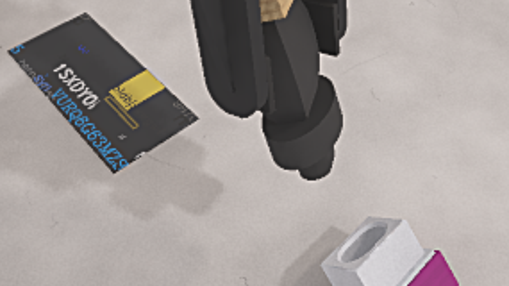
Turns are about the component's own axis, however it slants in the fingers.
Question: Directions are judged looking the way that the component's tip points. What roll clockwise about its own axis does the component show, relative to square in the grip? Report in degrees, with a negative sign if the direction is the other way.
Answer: -22
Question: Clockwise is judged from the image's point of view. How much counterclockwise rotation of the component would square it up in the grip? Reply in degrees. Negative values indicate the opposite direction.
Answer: -22
